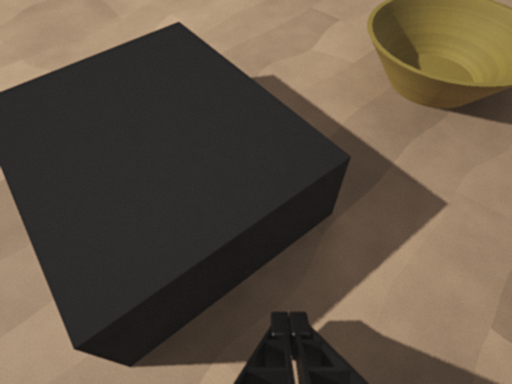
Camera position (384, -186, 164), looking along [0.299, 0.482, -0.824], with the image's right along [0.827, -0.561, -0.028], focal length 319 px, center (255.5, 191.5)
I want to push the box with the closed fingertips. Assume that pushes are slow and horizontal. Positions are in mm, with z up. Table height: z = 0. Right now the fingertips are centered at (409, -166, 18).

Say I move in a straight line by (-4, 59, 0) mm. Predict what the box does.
It slides along with almost no turn.

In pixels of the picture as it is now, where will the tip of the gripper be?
(212, 228)
